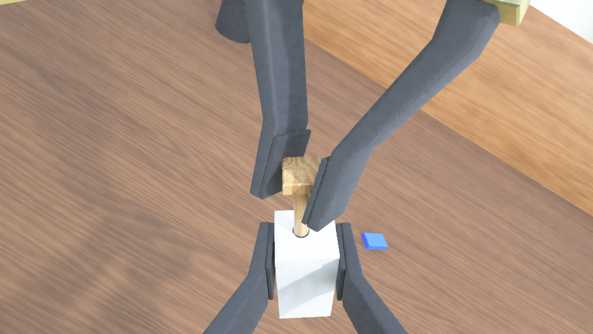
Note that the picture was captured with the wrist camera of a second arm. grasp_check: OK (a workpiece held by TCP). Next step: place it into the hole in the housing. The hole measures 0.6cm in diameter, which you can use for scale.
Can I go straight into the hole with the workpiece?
Yes. It's lined up and straight, so guide it straight in.
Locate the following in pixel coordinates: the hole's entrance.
(301, 230)
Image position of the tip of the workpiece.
(301, 230)
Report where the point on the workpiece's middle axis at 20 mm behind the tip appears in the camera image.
(301, 198)
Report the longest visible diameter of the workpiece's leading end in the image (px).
14
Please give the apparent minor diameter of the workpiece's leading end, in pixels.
12
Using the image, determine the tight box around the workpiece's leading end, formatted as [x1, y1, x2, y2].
[294, 224, 308, 236]
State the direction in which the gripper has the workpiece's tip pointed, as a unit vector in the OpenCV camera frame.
[0.00, 0.70, 0.71]
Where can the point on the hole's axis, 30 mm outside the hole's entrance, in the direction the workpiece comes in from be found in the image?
(301, 179)
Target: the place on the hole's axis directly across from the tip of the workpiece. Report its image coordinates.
(301, 230)
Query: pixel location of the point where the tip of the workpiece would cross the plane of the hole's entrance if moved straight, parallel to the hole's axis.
(301, 230)
